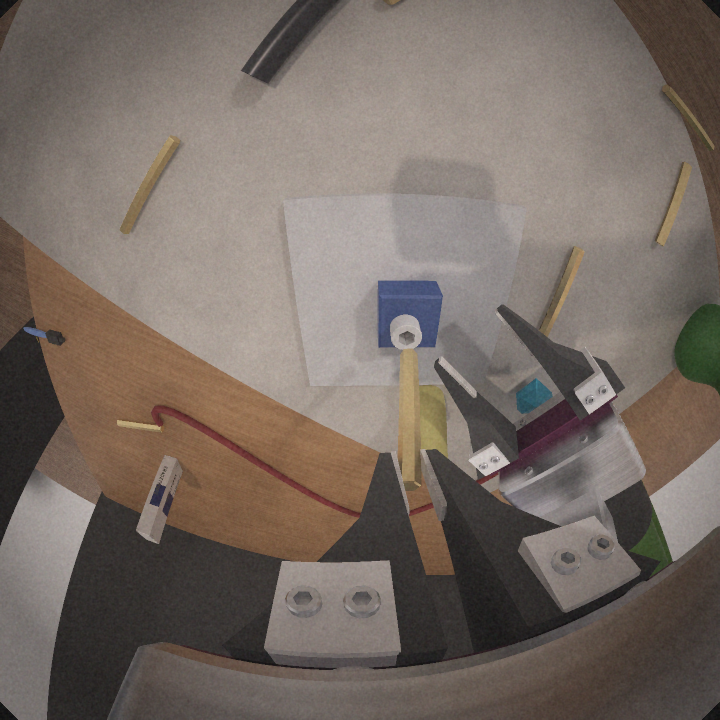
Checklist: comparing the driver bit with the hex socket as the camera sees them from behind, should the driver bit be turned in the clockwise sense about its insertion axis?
No
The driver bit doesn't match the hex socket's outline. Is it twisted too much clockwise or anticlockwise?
clockwise
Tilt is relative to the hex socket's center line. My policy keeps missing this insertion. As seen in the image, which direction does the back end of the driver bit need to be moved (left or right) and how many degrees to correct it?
Right, 5.6 degrees
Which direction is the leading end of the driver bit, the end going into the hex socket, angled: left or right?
right
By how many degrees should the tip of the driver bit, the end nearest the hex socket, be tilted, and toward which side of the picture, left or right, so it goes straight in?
5.6° to the left
